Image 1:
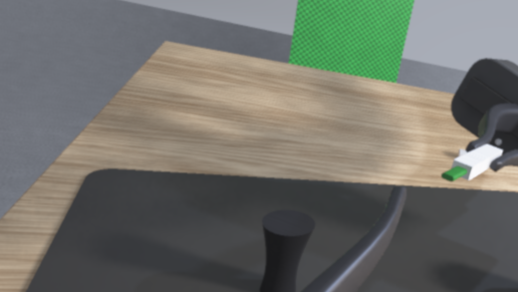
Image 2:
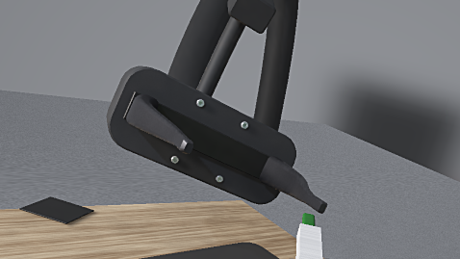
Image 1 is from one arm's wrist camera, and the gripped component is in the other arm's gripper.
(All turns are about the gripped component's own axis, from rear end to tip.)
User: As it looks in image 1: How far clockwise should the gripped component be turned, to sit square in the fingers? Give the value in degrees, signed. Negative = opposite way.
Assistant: 14.0
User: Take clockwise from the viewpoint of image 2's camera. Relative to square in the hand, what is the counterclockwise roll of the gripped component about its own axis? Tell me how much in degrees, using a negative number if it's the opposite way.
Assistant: -14.0
